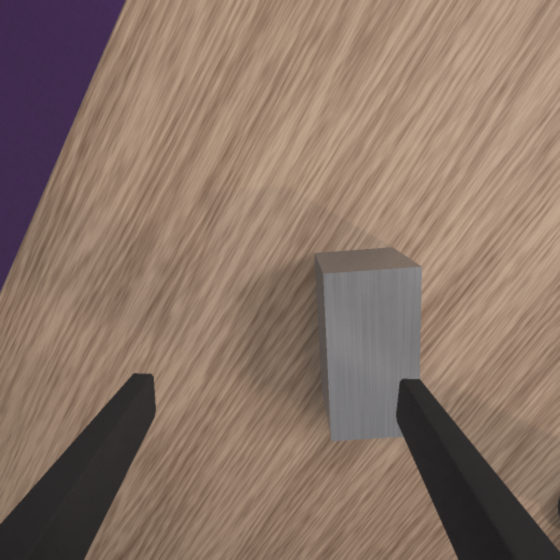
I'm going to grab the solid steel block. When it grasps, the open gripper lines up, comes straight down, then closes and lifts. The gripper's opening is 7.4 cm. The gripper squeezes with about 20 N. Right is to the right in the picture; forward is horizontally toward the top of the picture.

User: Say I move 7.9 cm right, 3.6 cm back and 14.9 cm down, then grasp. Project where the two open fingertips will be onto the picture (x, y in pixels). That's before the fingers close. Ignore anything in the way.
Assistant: [340, 323] and [446, 325]

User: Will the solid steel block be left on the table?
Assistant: Yes

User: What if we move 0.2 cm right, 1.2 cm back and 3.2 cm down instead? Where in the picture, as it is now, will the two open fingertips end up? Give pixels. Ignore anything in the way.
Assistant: [189, 377] and [378, 381]

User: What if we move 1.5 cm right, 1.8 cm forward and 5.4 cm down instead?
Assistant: [226, 286] and [399, 289]

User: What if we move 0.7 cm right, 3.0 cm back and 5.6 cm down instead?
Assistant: [214, 386] and [374, 389]

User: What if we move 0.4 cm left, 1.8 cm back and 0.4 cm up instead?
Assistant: [143, 452] and [384, 456]

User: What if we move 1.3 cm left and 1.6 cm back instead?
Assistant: [117, 439] and [351, 444]

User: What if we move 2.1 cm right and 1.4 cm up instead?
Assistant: [217, 420] and [490, 426]
